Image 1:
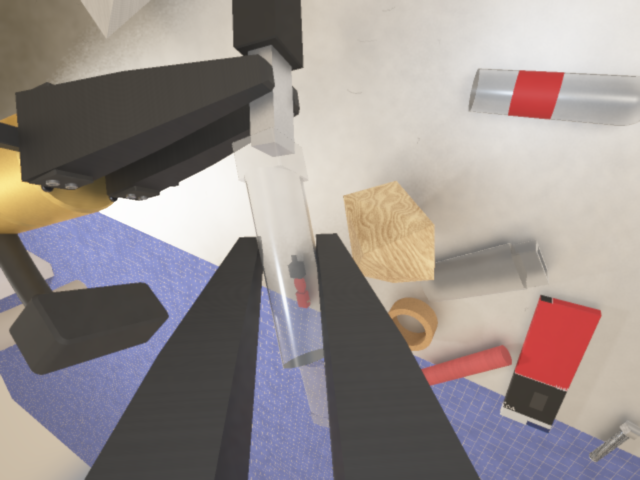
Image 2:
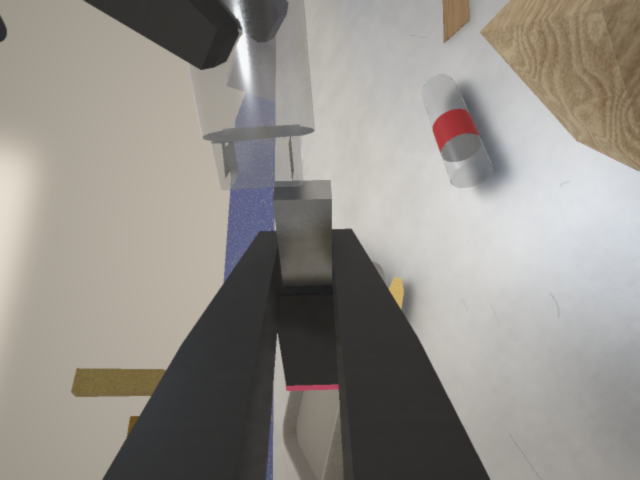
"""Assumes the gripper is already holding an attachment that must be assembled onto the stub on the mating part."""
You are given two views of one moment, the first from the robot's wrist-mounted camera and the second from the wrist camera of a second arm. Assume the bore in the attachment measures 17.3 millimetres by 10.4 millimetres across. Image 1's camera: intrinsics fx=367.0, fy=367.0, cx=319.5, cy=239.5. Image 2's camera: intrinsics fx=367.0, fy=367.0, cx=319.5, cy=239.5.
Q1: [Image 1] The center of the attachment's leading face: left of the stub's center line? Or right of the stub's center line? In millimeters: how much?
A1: Left, 2 mm
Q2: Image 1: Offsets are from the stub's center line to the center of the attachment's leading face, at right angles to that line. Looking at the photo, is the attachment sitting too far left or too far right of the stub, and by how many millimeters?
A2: Too far left, 2 mm
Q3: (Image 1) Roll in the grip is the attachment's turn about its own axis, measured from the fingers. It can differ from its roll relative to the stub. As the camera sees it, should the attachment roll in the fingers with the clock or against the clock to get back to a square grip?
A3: with the clock
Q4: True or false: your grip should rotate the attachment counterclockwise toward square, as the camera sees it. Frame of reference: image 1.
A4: False
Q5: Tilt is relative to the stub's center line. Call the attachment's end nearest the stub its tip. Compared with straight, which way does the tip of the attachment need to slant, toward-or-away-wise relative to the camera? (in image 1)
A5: Toward the camera
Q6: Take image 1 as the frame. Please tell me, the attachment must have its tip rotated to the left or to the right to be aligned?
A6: To the right.
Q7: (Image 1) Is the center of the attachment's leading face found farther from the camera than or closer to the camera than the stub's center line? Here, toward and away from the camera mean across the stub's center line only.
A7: Closer
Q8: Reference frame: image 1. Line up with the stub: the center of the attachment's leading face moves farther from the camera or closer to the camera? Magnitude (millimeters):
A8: Farther, 12 mm
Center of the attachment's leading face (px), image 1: (268, 145)
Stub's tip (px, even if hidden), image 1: (273, 150)
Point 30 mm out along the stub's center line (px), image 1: (276, 225)
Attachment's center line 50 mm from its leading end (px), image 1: (295, 281)
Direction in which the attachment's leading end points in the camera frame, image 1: [-0.20, -0.97, 0.14]
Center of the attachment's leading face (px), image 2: (264, 177)
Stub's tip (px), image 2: (302, 189)
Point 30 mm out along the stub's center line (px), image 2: (296, 85)
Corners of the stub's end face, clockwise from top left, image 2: (275, 181), (330, 179), (332, 198), (272, 200)
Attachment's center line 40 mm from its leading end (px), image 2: (243, 24)
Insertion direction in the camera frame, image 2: [0.02, 0.75, 0.66]
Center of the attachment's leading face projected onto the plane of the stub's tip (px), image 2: (265, 183)
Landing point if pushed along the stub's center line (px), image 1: (268, 140)
